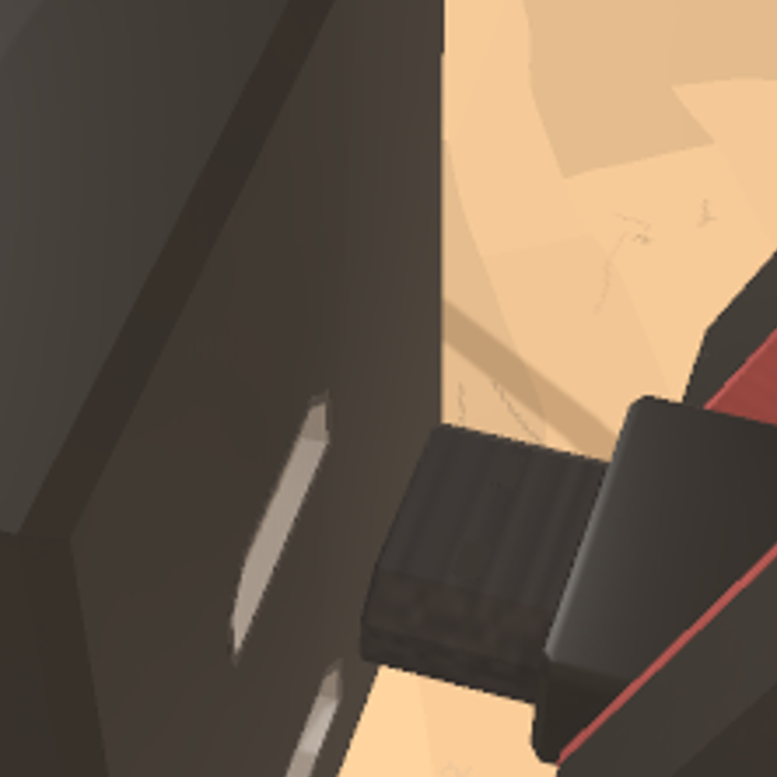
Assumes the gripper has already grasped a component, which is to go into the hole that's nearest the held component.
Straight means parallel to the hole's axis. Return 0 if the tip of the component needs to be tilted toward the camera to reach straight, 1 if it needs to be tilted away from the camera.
1
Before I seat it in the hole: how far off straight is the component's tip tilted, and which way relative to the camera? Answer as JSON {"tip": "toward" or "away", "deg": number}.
{"tip": "toward", "deg": 1.6}
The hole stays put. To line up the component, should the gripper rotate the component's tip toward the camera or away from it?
Rotate the tip 1.6° away from the camera.
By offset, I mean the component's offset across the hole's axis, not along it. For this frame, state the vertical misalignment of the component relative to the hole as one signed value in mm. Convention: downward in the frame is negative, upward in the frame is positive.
+0.8 mm
